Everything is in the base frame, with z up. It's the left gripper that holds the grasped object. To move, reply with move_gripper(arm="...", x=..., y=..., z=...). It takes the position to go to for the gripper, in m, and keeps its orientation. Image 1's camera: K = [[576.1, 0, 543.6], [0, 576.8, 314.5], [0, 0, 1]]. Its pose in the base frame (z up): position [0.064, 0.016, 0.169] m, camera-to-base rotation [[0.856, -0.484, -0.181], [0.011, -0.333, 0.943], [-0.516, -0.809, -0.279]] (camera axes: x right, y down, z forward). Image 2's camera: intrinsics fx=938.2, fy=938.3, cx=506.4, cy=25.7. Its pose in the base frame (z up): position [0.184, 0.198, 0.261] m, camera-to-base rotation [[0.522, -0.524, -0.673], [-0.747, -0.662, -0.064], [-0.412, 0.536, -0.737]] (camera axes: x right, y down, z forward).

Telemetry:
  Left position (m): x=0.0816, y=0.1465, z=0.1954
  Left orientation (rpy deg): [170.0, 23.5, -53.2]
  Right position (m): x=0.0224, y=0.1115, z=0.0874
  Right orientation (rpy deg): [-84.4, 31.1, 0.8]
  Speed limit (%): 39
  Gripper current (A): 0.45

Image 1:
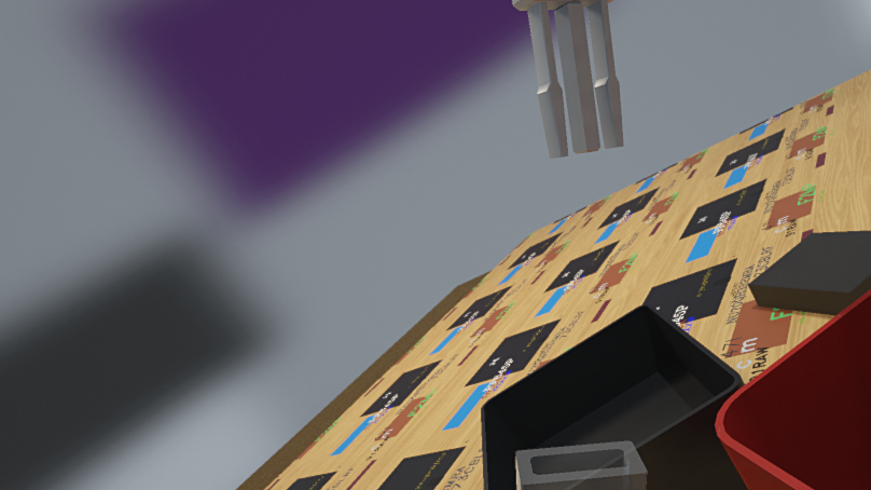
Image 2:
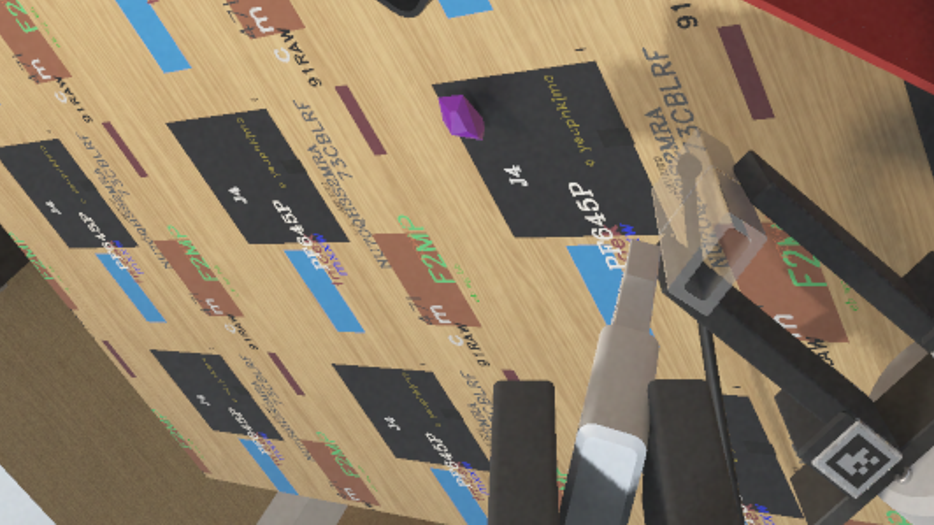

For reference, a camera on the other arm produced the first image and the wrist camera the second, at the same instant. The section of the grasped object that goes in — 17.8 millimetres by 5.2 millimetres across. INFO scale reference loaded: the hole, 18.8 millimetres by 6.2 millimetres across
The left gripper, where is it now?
x=0.0816, y=0.1465, z=0.1954

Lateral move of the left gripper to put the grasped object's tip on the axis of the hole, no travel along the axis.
move_gripper(arm="left", x=0.0793, y=0.1157, z=0.1967)

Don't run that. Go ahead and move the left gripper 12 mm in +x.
move_gripper(arm="left", x=0.0936, y=0.1465, z=0.1954)

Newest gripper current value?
0.45 A
